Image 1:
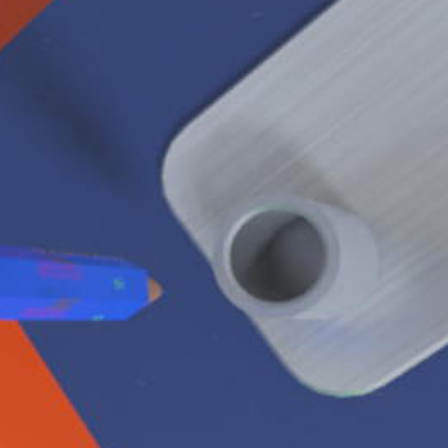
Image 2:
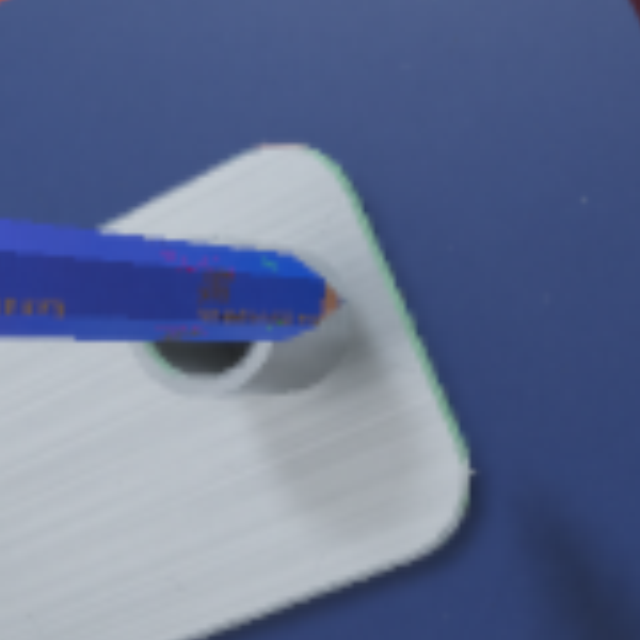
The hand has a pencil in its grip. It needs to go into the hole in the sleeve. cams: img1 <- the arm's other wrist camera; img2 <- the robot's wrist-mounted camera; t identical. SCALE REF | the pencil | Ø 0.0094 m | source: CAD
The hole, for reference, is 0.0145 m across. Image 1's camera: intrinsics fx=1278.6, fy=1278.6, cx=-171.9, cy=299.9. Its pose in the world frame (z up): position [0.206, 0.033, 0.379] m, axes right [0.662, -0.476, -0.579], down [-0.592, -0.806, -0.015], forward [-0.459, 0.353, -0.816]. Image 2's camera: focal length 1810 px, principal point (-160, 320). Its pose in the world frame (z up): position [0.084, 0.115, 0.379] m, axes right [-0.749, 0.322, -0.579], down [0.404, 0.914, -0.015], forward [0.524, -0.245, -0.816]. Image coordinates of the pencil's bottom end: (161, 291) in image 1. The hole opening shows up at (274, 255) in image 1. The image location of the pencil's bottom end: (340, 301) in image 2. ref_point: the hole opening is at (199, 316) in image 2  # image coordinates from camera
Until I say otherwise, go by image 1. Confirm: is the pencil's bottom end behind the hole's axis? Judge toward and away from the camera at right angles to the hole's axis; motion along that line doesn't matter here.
yes
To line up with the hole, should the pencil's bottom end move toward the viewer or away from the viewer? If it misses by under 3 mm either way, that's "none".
toward
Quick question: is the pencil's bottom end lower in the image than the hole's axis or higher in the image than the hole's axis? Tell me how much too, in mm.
7.2 mm lower
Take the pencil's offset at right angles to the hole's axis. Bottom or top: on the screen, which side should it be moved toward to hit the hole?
top
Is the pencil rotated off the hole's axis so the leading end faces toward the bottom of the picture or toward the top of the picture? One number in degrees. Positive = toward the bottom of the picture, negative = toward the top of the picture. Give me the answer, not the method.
0
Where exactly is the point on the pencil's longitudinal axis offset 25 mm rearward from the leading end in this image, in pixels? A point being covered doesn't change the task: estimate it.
(98, 287)
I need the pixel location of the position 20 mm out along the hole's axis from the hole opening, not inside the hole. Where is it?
(233, 249)
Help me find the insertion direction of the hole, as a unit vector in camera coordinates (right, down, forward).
[0.58, 0.01, 0.82]
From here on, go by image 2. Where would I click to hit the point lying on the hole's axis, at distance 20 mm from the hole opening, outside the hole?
(123, 313)
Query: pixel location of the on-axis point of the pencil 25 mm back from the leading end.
(253, 296)
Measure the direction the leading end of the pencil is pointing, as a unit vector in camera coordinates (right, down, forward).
[0.58, 0.01, 0.82]
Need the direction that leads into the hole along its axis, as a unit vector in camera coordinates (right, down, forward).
[0.58, 0.01, 0.82]
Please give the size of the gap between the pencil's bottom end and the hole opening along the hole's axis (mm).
2.1
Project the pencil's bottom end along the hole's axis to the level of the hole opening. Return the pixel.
(346, 302)
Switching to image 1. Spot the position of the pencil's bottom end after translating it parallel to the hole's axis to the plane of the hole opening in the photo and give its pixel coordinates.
(166, 291)
